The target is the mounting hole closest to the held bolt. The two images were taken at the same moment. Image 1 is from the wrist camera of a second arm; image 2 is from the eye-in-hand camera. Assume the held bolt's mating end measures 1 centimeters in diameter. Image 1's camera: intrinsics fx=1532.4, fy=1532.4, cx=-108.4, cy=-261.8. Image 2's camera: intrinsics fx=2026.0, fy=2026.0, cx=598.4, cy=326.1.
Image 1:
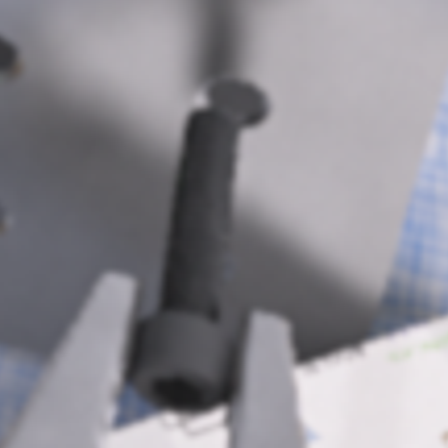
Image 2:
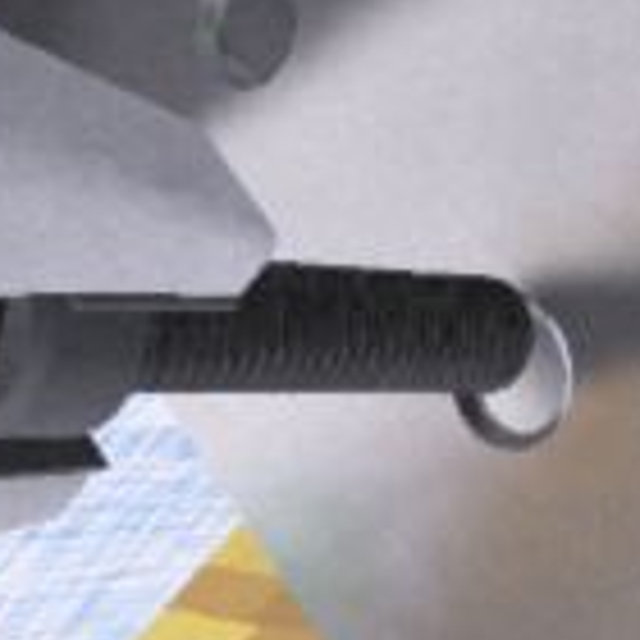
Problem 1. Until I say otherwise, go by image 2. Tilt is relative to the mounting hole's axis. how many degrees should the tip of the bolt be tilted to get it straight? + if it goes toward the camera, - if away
-1.8°
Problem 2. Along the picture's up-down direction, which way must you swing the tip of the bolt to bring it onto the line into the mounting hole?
Upward
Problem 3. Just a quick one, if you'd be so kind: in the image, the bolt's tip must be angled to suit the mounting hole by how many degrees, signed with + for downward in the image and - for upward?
-4.4°
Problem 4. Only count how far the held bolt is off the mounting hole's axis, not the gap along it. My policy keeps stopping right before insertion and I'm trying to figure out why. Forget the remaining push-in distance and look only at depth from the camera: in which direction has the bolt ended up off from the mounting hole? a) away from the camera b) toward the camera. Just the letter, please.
b
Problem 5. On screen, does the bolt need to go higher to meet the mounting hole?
No
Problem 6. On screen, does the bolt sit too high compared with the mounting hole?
Yes
